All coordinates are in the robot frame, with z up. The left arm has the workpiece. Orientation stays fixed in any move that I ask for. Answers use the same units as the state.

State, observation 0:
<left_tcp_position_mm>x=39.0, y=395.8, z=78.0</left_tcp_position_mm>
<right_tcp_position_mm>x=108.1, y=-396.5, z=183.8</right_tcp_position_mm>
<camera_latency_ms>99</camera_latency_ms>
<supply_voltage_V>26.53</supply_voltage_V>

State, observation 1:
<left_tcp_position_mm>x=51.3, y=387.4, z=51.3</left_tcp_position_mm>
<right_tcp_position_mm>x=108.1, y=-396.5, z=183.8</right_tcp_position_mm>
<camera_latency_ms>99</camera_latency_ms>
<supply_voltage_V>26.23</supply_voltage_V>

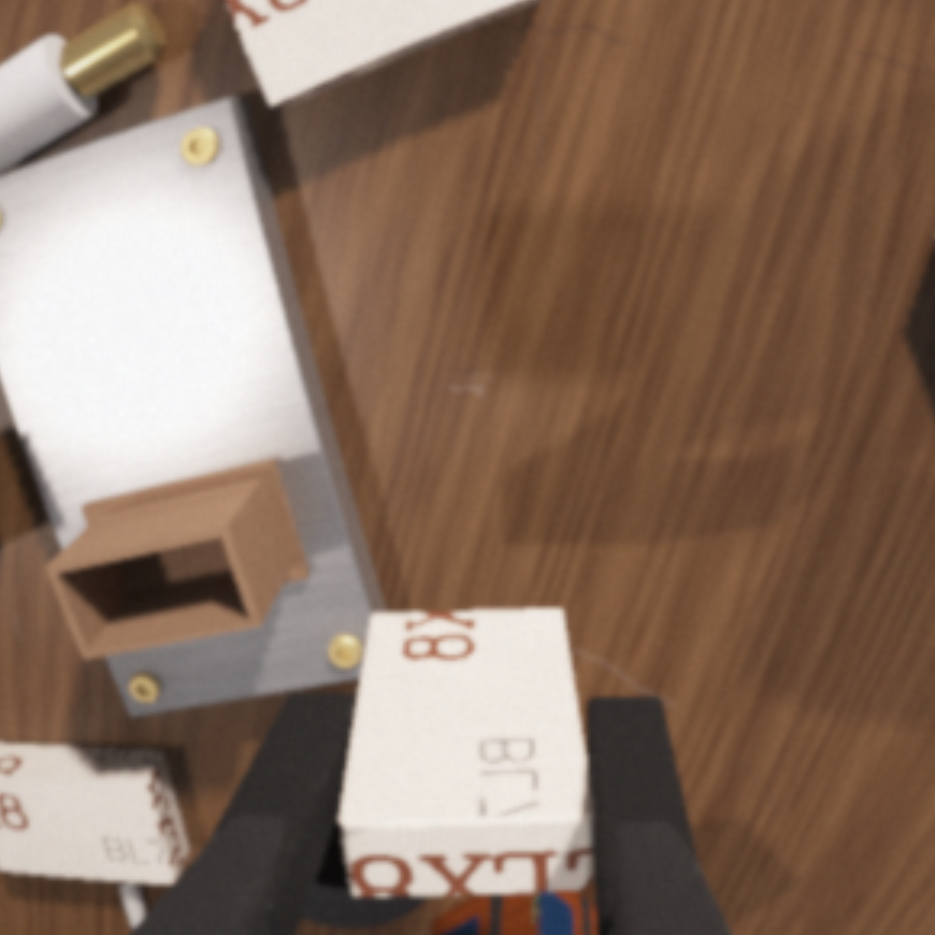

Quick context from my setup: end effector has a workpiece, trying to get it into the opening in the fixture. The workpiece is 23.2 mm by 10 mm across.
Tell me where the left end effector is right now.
x=51.3, y=387.4, z=51.3
